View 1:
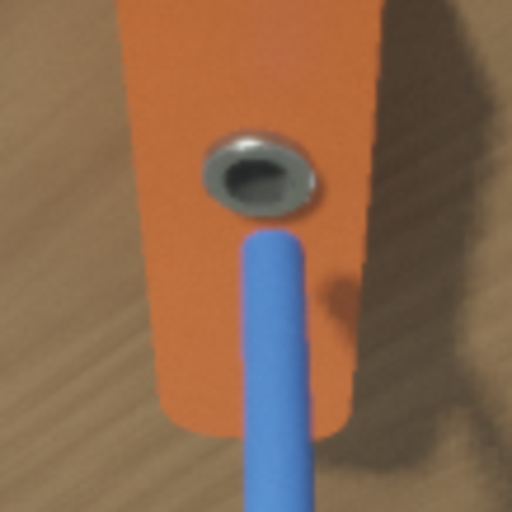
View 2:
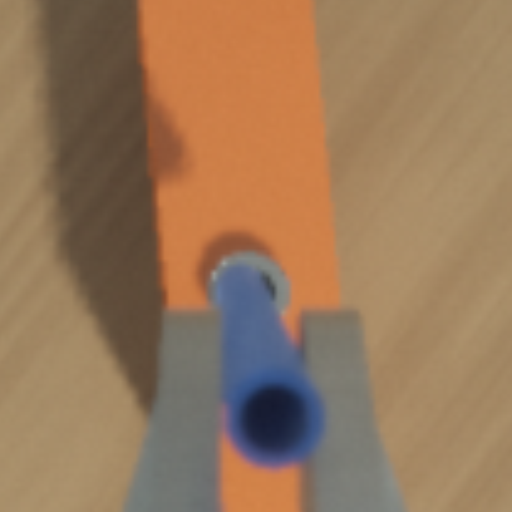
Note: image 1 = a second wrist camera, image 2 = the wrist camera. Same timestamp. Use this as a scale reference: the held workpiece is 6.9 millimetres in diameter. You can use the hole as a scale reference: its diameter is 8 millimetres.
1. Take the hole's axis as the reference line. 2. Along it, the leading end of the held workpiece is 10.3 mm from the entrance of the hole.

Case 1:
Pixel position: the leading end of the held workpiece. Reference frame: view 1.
[272, 251]
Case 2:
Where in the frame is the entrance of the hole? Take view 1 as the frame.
[257, 182]
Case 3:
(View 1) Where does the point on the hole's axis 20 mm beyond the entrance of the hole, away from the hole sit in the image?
[248, 310]
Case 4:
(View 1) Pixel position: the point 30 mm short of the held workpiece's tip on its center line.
[278, 451]
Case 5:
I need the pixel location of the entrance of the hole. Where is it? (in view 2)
[249, 293]
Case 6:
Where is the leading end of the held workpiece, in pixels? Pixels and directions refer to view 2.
[240, 287]
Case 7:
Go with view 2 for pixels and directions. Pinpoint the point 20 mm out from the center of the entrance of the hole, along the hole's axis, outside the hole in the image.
[261, 289]
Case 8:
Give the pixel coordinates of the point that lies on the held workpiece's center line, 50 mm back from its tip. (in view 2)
[248, 317]
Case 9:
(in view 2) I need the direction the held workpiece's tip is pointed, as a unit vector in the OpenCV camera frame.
[0.00, -0.12, 0.99]
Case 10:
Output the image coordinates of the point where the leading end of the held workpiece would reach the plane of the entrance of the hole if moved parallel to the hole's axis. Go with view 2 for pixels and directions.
[235, 289]
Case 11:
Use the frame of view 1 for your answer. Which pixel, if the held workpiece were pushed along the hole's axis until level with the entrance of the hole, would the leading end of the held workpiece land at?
[276, 188]
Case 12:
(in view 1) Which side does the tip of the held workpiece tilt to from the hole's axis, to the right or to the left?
Left
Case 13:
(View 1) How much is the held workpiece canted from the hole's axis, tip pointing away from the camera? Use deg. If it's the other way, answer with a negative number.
+6
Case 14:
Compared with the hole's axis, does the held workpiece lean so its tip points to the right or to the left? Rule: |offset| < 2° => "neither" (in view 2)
Right
